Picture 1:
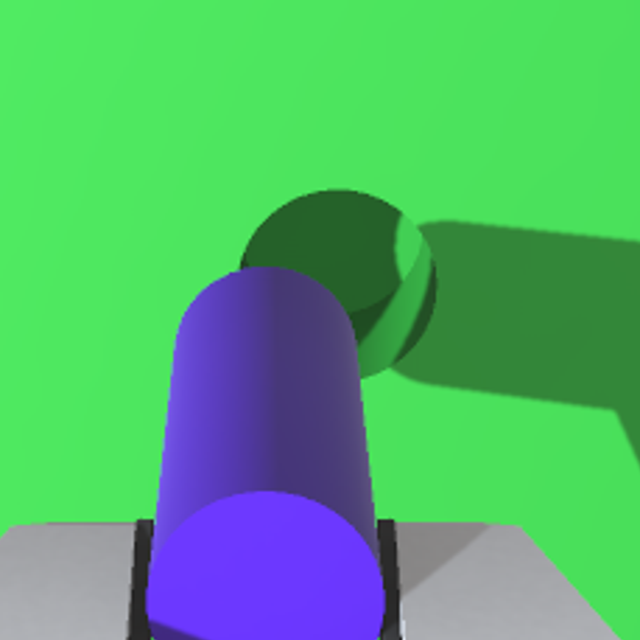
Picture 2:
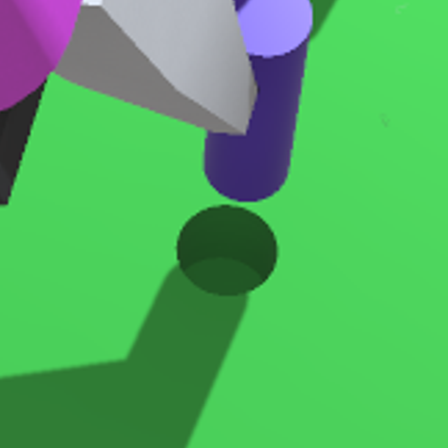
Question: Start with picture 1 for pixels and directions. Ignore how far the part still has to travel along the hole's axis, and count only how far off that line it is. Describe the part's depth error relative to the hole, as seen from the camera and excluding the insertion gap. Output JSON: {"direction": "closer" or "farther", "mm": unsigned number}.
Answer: {"direction": "closer", "mm": 0.7}
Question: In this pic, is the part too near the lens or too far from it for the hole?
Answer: Too near
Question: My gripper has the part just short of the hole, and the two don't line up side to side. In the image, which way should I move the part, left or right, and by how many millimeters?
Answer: Right, 5.4 mm
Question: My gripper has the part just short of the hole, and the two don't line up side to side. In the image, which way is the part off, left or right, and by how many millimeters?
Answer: Left, 5.4 mm
